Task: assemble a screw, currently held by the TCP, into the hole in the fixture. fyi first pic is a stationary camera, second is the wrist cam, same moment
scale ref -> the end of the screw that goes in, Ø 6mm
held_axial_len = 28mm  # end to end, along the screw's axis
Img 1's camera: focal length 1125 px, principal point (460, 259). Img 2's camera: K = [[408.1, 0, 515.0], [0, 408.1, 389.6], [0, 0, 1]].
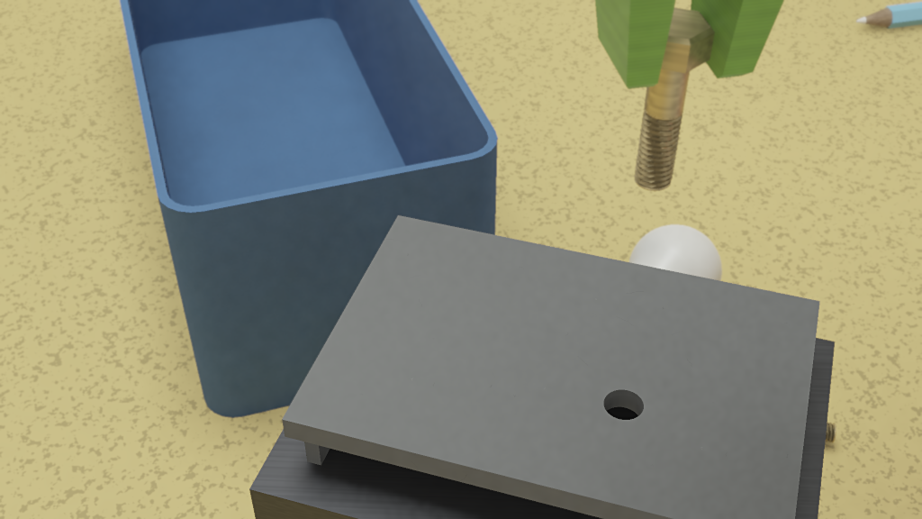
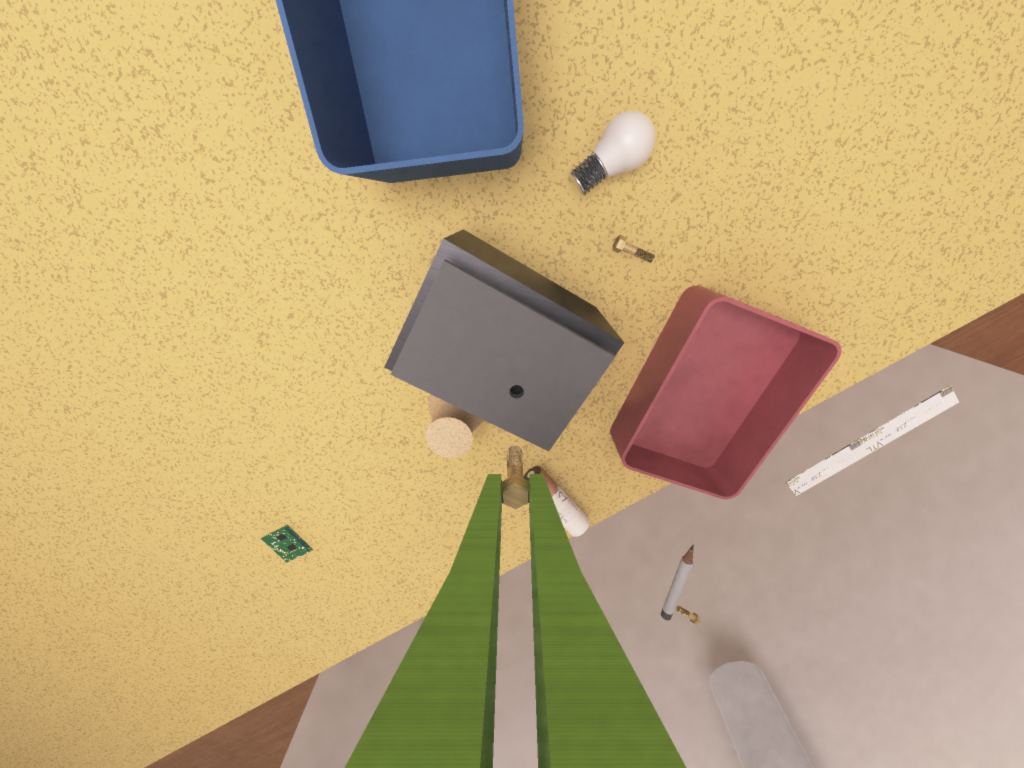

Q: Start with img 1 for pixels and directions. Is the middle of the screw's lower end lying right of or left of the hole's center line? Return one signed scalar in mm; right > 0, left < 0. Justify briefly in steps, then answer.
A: Tip at (652, 180), hole at (623, 404)
Gap along the axis ≈ 53.9 mm
Pushed straight in, it lands at (620, 409)
Its miss has a component of 2.3 px left
Scale that way ≈ 5.38 px/mm
Offset = 2.3 / 5.38 = 0.4 mm
Answer: -0.4
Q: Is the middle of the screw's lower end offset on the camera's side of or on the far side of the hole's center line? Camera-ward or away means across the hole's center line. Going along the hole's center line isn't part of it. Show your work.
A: Img 1: tip at (652, 180), hole at (623, 404)
Img 2: tip at (514, 451), hole at (516, 391)
Let g be the gap along the axis, d the offset away from img 1's camera, and s the offset to the right in img 1
s ≈ -0.4 mm
In img 1 it looks 35.1 mm out along the axis: 0.67 g + 0.75 d = 35.1
In img 2 it looks 23.3 mm out along the axis: 0.42 g - 0.83 d + 0.37 s = 23.3
Solving: g = 53.6 mm, d = -1.1 mm
Answer: Camera's side
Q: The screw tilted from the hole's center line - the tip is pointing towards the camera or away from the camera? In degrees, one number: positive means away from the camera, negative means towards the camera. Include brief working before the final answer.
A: Tip at (652, 180)
20 mm back along its center line: (669, 70)
If it were straight, that would be at (667, 70)
The difference has a component of 0.2 px away from the camera
At about 3.67 px/mm, that's 0.2 / 3.67 = 0.1 mm
Its back end leans asin(0.1 / 20) = 0° that way
Answer: 0
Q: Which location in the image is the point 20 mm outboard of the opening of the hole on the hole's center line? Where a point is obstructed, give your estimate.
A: (634, 329)
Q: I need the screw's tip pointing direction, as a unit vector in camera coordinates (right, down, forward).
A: [-0.01, 0.75, 0.66]
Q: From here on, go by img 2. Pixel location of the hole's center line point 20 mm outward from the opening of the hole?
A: (516, 409)
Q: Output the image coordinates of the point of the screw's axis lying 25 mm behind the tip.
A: (515, 492)
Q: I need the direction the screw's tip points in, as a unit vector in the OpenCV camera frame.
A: [-0.01, -0.41, 0.91]
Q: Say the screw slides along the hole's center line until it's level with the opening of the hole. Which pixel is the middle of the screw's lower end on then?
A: (514, 393)
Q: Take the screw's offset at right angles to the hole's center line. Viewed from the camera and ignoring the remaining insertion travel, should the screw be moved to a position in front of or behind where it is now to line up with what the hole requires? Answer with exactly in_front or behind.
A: in_front
